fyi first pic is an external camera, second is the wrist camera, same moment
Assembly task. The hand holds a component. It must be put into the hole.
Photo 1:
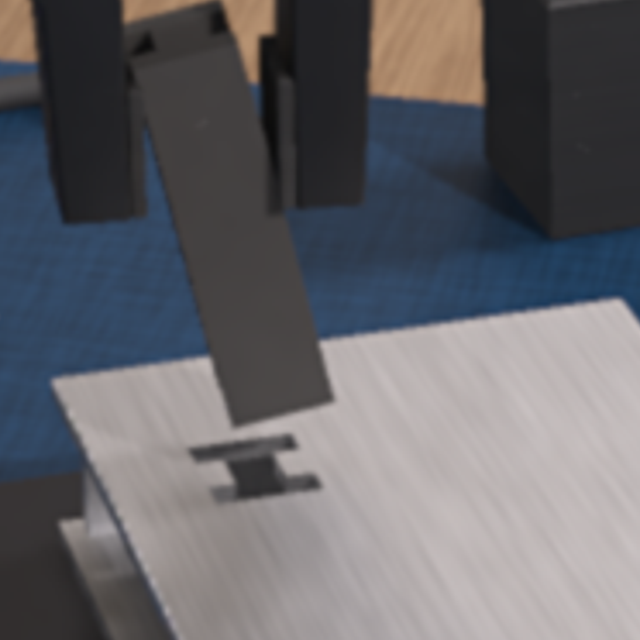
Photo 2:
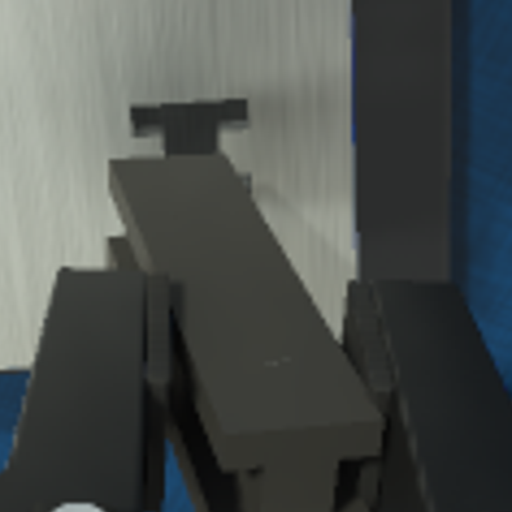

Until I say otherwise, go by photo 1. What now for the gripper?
Swing the component's rear end 11° right, pivoting on its tip. Twist it 7° counterclockwise, as seen from its rear end. Move the component 0.0033 m left and 0.0033 m closer to the camera. Then guide it straight in.
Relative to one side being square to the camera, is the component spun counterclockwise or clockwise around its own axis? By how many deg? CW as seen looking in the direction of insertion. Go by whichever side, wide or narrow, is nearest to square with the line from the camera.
2° counterclockwise
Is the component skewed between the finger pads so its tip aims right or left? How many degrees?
12° right
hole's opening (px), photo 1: (254,468)
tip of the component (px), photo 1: (274,389)
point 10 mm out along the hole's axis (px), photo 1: (252,407)
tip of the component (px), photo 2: (164,208)
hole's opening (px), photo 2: (192,155)
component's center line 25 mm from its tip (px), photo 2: (211,308)
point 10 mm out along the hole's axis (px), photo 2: (194,187)
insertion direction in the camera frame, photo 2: [-0.02, -0.39, 0.92]
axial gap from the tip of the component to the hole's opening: 0.0109 m
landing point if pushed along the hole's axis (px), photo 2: (163,173)
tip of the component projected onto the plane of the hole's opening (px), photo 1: (277,455)
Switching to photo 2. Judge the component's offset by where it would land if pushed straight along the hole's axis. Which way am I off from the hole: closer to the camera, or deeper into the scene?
Deeper into the scene.
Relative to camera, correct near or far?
Near
